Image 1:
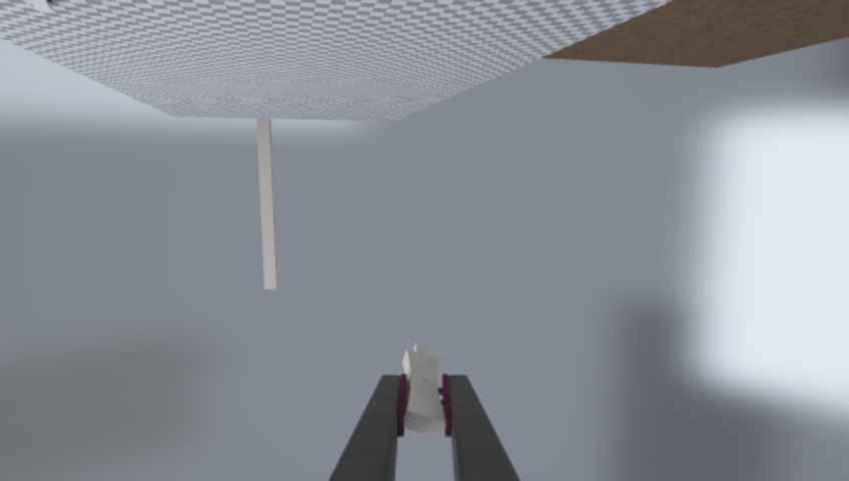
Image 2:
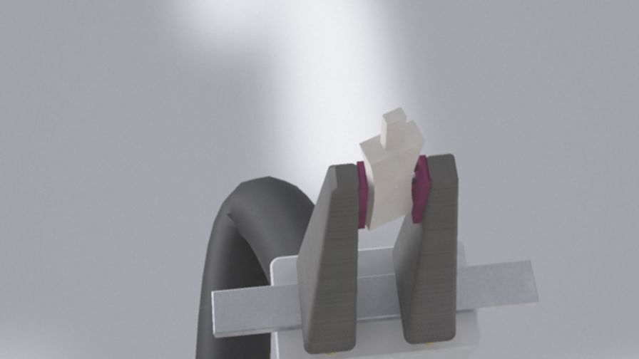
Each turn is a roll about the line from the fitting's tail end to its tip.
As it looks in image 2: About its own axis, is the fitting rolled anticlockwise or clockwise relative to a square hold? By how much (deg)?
19.0 degrees anticlockwise

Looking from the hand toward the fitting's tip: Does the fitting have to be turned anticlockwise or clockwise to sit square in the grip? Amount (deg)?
19.0 degrees anticlockwise

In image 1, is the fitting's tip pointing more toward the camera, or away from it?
Away

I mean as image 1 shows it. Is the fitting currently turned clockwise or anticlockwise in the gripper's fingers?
Clockwise

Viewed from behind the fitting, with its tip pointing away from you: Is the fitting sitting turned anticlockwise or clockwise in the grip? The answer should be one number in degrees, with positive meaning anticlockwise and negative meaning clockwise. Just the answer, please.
-19.0
